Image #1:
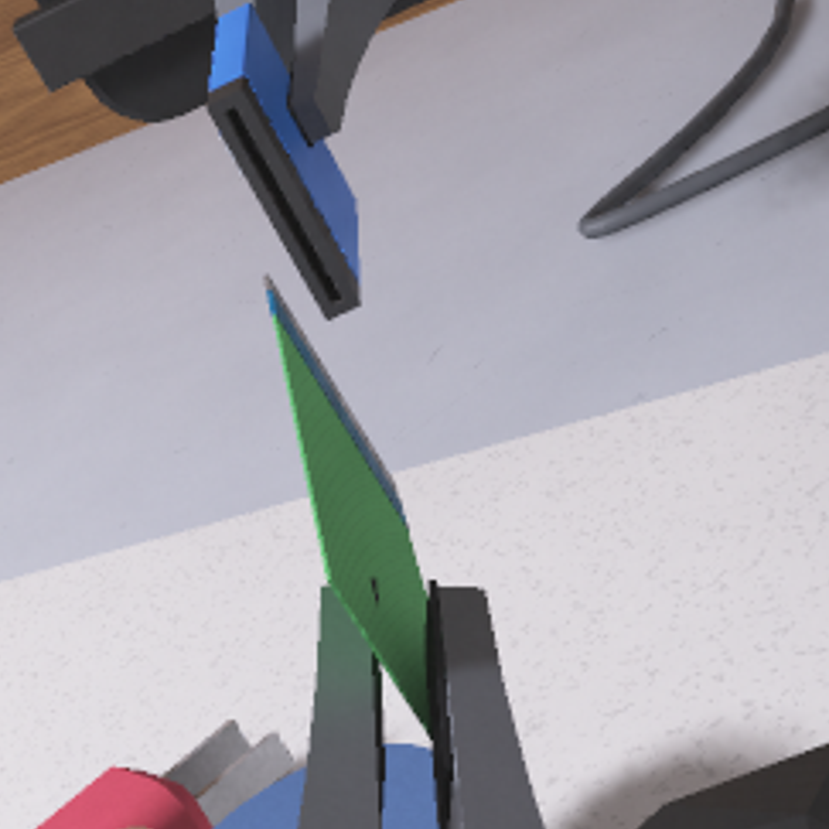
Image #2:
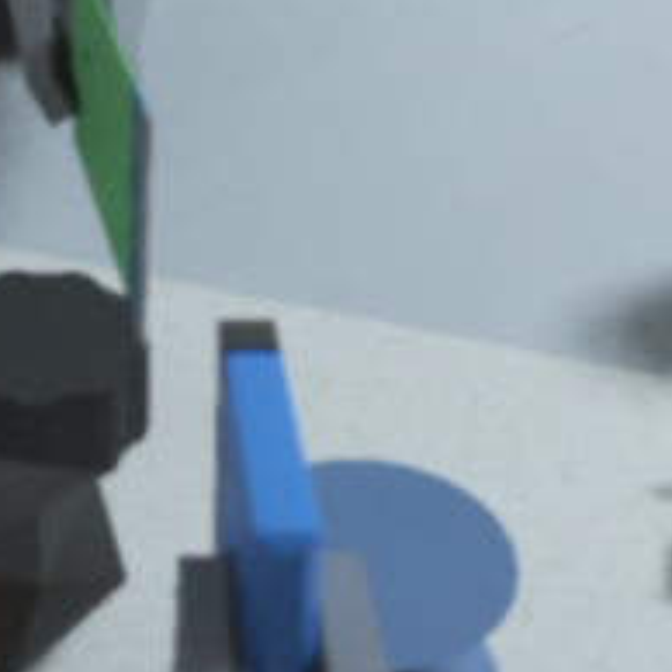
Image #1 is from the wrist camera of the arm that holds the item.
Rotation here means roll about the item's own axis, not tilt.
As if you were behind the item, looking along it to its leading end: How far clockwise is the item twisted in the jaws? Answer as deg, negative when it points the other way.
-30.3

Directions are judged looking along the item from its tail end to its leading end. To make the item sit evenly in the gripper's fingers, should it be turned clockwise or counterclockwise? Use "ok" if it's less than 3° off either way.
Clockwise

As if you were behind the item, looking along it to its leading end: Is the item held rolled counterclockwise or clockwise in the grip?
Counterclockwise

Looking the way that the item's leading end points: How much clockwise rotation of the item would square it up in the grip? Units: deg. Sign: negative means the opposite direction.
+30.3
